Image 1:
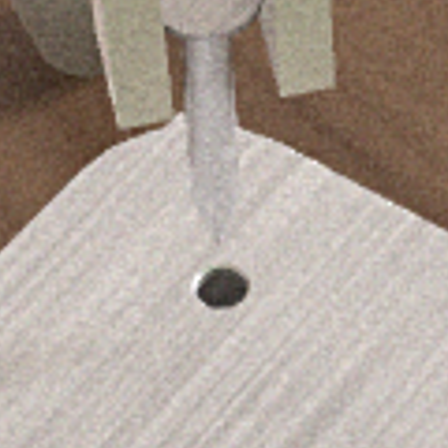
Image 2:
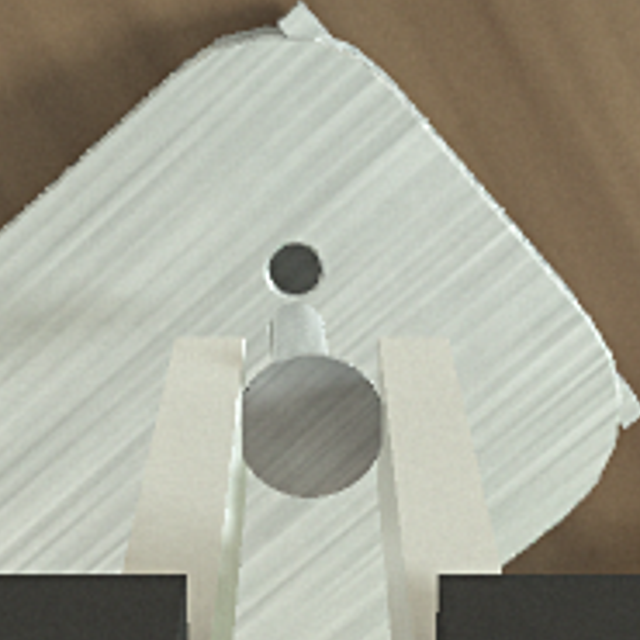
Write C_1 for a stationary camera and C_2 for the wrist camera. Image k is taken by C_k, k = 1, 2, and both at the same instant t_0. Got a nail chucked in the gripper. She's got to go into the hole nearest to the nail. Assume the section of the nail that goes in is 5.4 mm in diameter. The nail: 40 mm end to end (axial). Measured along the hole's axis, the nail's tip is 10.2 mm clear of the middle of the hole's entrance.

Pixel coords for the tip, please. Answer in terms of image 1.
(216, 241)

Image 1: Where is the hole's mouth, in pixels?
(221, 286)

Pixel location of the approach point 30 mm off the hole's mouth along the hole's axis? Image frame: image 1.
(199, 111)

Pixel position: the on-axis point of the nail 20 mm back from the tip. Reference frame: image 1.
(211, 121)

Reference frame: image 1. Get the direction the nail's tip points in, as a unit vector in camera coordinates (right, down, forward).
[0.00, 0.68, 0.74]

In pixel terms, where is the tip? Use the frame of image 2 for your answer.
(293, 309)

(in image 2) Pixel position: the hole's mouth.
(294, 271)

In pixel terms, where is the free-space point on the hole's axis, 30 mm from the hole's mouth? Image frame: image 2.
(291, 340)

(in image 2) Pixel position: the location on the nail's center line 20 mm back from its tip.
(300, 361)

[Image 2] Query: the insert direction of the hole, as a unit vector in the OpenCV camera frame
[0.00, -0.30, 0.95]

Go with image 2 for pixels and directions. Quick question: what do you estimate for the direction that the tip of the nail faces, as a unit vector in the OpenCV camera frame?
[-0.05, -0.30, 0.95]

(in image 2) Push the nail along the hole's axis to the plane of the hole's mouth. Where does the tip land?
(294, 287)

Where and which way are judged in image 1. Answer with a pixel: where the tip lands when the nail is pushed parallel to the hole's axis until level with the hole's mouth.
(223, 299)

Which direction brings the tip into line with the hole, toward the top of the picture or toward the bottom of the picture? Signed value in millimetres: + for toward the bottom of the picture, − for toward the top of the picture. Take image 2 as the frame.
-1.9

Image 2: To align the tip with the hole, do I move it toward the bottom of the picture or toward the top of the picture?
up

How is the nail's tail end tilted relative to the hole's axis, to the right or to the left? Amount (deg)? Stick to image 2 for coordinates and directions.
3 deg right
